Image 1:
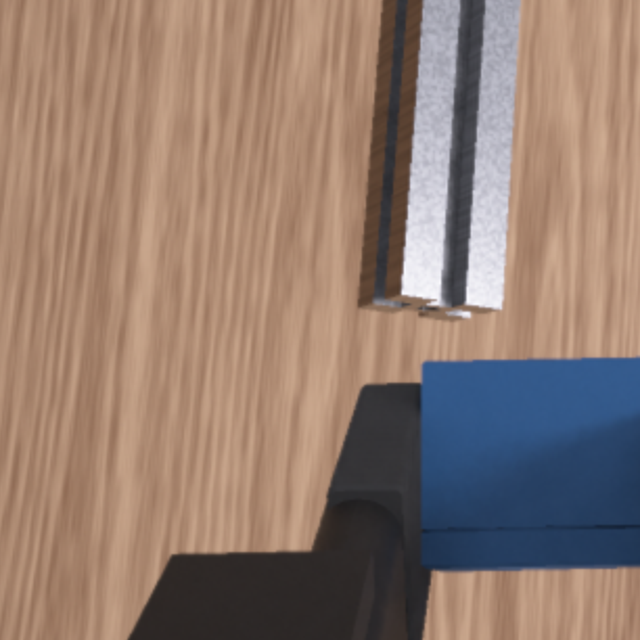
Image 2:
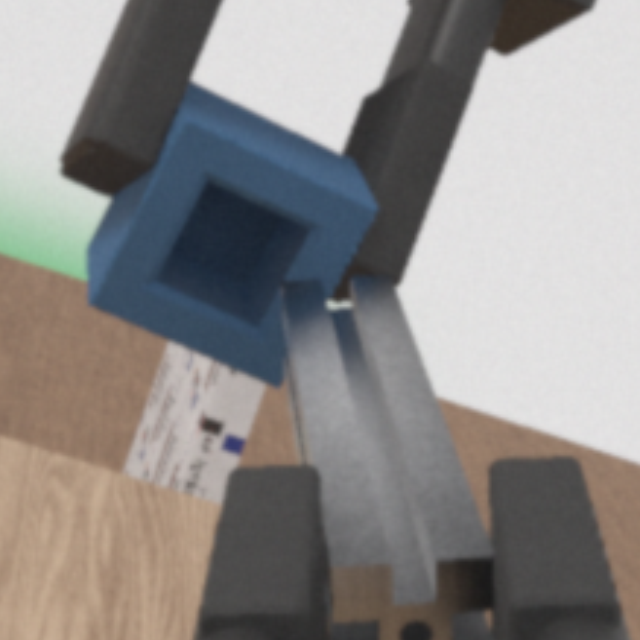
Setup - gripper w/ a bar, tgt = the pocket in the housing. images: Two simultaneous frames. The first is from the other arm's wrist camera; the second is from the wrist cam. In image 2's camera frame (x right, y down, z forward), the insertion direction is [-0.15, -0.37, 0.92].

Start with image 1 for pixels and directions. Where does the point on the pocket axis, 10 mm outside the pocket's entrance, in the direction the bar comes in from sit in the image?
[539, 304]
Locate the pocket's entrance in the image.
[540, 376]
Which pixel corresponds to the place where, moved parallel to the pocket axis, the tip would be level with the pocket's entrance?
[428, 378]
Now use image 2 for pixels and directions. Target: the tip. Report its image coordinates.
[338, 330]
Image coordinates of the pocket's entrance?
[233, 258]
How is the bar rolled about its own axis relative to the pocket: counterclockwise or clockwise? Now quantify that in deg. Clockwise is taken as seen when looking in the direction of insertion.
30.2 degrees counterclockwise
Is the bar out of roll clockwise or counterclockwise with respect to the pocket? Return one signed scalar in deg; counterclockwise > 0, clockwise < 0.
+30.2
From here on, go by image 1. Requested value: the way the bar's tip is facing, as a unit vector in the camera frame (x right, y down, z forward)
[-0.05, 0.98, -0.19]
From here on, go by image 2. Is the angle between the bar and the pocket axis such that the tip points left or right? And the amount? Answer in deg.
2.0 degrees right
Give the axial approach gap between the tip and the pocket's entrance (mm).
9.8
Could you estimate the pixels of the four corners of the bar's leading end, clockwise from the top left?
[280, 281], [391, 274], [394, 379], [286, 386]
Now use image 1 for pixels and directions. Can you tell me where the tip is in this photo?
[428, 308]
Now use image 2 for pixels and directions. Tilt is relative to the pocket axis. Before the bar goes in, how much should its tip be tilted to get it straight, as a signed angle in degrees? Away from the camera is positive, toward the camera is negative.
-3.9°
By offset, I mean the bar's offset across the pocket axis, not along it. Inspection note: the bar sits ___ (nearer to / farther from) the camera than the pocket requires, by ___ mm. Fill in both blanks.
Farther from, 11.0 mm
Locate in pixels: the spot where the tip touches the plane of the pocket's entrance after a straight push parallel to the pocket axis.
[329, 305]
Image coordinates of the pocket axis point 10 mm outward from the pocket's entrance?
[239, 282]
